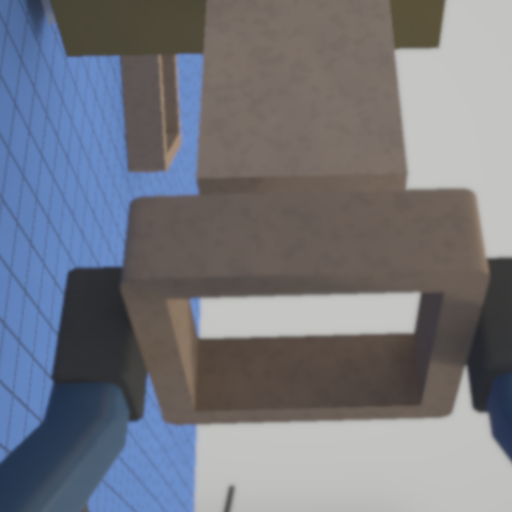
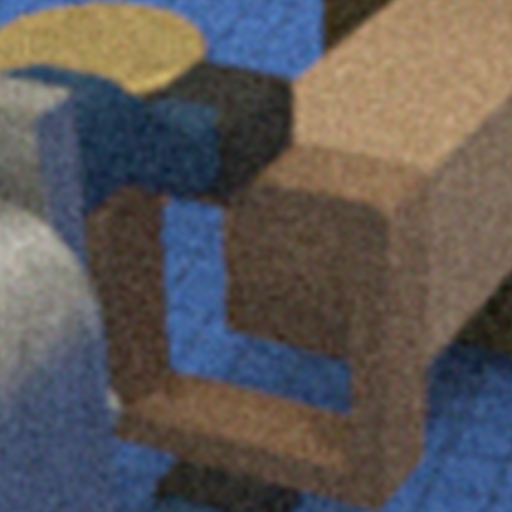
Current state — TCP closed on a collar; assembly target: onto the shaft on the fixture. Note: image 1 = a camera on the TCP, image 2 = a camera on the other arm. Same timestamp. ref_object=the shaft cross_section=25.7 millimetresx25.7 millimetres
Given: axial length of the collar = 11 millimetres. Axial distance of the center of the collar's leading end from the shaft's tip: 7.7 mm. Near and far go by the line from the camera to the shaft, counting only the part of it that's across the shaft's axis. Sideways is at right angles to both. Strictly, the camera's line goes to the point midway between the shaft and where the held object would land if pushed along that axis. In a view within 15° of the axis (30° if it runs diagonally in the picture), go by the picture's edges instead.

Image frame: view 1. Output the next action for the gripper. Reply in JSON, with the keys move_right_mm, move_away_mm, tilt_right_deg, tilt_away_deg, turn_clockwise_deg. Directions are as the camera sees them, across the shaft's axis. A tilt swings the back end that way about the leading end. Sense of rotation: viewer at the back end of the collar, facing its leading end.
{"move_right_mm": 0.0, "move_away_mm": 1.3, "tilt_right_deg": 0, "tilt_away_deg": -1, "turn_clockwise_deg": 0}
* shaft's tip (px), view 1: [303, 234]
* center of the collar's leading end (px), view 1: [304, 280]
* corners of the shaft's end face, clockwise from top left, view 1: [195, 178], [408, 173], [394, 283], [214, 287]
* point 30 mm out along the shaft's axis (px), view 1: [308, 456]
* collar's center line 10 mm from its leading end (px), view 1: [306, 352]
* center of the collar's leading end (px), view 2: [275, 287]
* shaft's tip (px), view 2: [316, 261]
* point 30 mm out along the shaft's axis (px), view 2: [189, 381]
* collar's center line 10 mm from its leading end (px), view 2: [234, 326]
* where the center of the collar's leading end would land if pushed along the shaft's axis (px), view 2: [306, 258]
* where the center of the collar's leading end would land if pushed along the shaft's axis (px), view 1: [303, 229]
